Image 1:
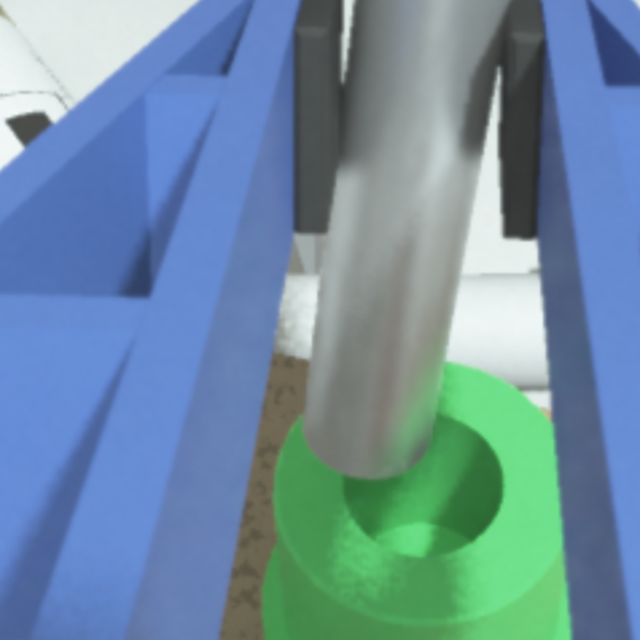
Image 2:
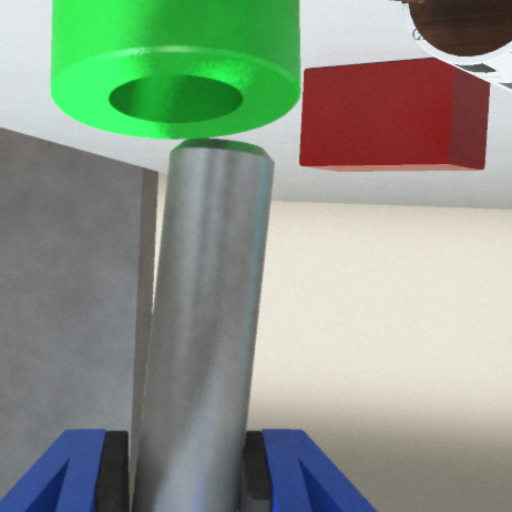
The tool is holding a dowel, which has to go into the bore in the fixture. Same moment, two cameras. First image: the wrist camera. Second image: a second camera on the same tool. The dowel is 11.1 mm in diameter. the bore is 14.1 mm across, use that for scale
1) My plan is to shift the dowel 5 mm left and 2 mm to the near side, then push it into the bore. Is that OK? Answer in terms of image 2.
No. Swing the dowel's back end 6° right and 9° to the near side, pivoting on its tip. Then make that move, and guide it straight in.
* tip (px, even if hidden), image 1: (365, 436)
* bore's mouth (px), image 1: (423, 482)
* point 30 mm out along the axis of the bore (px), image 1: (427, 269)
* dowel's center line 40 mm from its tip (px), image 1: (421, 70)
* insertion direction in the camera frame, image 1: [0.00, 0.73, 0.69]
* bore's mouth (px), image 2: (175, 100)
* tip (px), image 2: (223, 146)
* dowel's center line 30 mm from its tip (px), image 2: (193, 429)
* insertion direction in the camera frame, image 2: [0.00, -0.99, 0.16]
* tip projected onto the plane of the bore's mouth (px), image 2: (223, 105)
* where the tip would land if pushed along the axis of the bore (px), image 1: (366, 465)
